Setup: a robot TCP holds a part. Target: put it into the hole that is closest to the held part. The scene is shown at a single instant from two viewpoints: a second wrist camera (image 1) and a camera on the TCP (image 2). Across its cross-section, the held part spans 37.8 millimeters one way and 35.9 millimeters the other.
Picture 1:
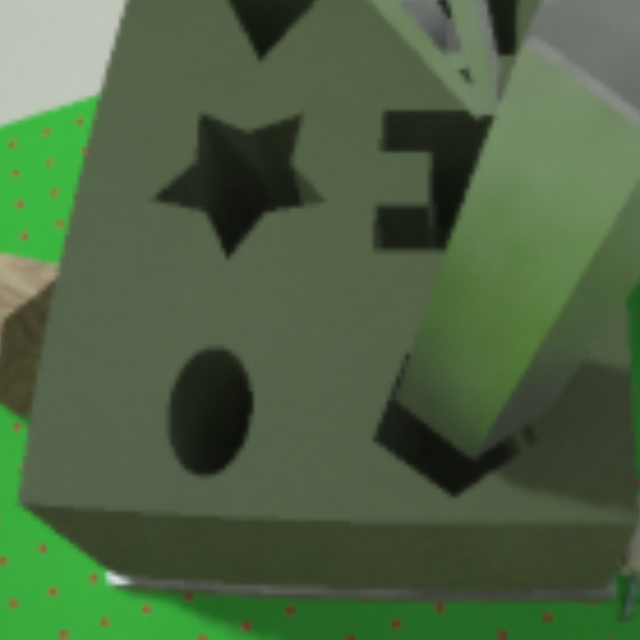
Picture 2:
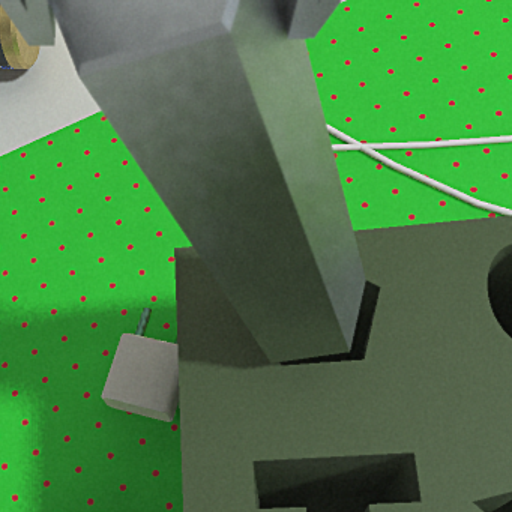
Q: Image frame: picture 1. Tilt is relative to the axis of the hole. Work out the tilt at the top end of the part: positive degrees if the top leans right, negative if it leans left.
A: +11°
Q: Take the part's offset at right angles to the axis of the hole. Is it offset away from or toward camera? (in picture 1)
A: Away
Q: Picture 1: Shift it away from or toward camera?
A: Toward
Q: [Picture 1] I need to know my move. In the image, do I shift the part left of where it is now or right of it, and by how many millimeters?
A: Left of it, 5 mm
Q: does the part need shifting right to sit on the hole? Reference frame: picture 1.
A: no
